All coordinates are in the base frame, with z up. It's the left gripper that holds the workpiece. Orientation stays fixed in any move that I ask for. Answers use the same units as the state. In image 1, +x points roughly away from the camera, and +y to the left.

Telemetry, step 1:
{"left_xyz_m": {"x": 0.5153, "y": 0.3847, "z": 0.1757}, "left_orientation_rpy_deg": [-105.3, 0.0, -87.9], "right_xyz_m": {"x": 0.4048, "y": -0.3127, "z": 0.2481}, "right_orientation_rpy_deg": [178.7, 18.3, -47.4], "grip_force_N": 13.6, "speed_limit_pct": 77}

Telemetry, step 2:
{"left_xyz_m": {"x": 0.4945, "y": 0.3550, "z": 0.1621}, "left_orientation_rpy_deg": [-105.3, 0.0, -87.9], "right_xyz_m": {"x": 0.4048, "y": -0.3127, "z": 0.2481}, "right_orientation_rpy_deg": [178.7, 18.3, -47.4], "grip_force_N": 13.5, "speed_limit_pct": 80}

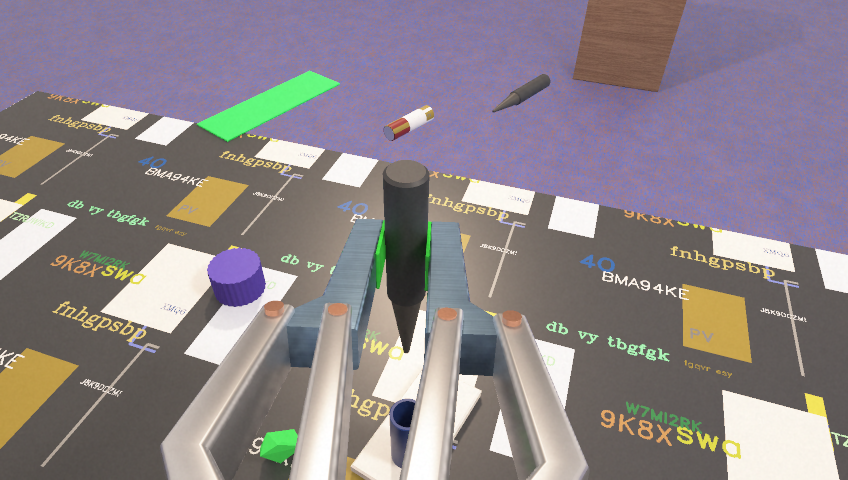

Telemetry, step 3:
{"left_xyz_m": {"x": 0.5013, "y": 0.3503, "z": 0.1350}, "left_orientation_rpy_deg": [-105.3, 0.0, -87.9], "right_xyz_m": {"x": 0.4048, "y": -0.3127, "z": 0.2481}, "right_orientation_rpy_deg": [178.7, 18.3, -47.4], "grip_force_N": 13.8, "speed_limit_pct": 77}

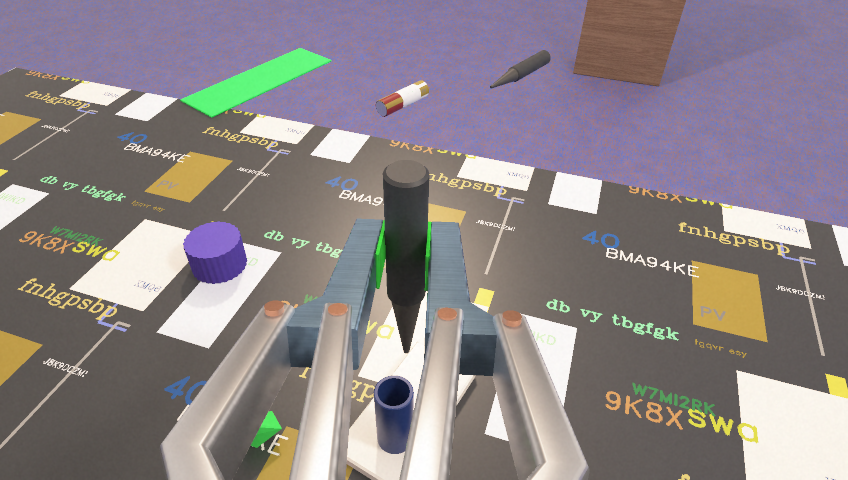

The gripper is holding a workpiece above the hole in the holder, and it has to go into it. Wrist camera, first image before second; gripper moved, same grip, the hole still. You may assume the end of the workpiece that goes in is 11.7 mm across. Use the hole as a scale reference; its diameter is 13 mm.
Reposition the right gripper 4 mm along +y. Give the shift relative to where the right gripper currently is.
{"x": 0.0000, "y": 0.0040, "z": 0.0000}
